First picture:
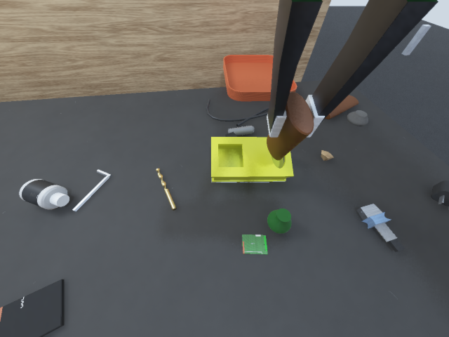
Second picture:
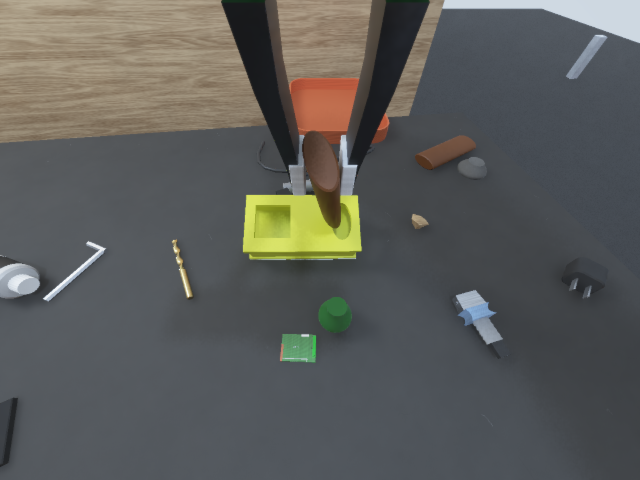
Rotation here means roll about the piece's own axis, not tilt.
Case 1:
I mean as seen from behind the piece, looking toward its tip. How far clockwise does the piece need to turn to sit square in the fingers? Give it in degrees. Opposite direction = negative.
19

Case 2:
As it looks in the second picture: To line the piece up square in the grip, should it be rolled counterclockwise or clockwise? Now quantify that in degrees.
19 degrees clockwise

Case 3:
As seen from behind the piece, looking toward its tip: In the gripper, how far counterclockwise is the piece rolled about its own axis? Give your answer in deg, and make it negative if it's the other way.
19
